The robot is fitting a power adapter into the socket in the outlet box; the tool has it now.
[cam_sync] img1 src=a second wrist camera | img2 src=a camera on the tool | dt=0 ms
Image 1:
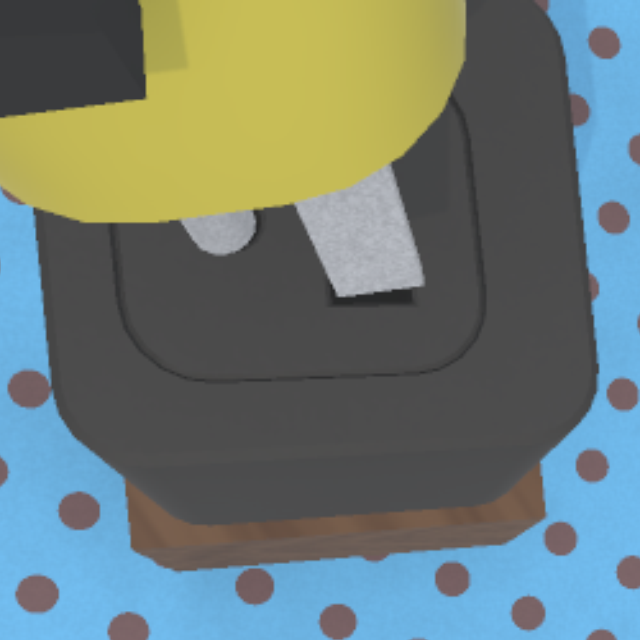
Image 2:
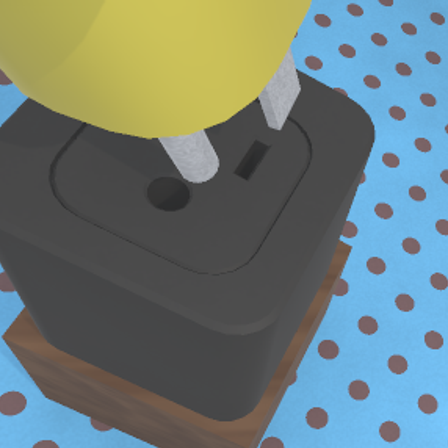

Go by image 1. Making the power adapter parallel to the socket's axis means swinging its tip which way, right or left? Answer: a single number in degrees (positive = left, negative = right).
13

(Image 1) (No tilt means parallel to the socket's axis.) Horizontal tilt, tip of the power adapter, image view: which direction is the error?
Right

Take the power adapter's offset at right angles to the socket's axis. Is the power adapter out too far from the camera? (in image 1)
No

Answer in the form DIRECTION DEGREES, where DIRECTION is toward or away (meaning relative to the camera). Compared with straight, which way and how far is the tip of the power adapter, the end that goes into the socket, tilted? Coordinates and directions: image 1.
toward 13
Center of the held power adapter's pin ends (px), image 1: (304, 219)
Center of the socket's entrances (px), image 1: (301, 216)
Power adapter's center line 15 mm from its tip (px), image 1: (234, 68)
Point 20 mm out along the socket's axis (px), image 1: (290, 88)
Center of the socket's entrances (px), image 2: (190, 160)
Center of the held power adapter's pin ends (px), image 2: (221, 127)
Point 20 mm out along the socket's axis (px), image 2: (187, 39)
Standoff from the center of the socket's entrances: 9.2 mm
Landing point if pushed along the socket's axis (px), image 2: (219, 174)
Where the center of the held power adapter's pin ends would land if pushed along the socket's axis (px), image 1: (308, 264)

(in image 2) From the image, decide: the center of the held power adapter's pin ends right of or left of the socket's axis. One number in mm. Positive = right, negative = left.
3.7

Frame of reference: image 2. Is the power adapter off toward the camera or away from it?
toward

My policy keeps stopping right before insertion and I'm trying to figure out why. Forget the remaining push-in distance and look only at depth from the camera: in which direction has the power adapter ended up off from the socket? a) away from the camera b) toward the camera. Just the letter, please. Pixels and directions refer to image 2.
b
